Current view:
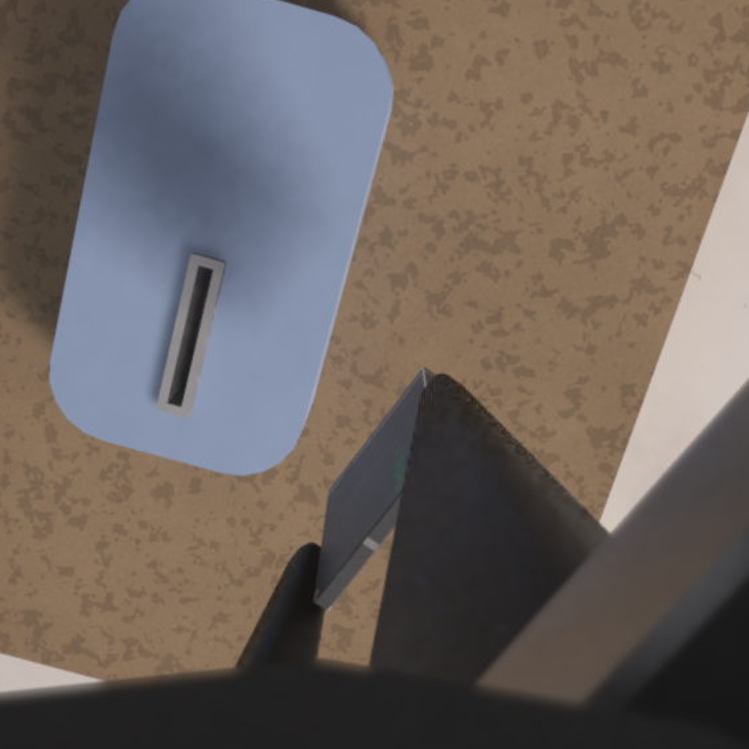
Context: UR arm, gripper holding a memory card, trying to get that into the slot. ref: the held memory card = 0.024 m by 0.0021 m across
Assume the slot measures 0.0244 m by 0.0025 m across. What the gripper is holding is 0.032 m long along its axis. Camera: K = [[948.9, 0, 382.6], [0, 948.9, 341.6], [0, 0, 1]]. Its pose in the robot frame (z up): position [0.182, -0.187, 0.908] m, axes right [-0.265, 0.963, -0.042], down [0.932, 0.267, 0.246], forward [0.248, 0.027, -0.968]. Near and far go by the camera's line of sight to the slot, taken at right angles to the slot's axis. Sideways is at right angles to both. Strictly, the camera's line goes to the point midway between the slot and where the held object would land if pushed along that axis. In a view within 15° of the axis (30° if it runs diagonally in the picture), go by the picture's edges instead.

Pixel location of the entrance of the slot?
(189, 337)
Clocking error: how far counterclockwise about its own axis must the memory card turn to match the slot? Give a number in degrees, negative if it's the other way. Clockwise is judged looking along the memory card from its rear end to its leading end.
21
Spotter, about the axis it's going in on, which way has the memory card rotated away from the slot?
Clockwise
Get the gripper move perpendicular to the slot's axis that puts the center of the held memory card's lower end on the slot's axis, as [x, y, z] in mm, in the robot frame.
[-0.6, -33.9, 0.0]
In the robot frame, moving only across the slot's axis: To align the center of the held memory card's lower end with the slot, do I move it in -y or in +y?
-y
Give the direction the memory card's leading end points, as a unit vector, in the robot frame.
[-0.01, -0.04, -1.00]
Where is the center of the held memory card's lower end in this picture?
(381, 432)
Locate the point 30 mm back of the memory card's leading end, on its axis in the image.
(380, 524)
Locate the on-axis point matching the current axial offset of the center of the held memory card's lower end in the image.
(159, 368)
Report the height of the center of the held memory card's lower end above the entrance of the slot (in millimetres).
18.4 mm
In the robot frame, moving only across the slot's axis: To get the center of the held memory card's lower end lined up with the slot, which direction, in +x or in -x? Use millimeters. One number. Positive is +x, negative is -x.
-0.6
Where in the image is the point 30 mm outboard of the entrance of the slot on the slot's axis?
(136, 391)
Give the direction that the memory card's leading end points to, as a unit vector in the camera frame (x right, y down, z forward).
[0.00, -0.27, 0.96]
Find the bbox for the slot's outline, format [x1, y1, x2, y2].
[167, 265, 213, 407]
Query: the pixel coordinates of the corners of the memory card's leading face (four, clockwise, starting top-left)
(423, 365), (435, 374), (340, 497), (328, 489)
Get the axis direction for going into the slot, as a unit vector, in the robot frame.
[0.00, 0.00, -1.00]
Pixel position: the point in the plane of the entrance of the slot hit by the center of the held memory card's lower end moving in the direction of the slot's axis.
(385, 395)
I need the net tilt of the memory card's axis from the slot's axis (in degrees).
3°
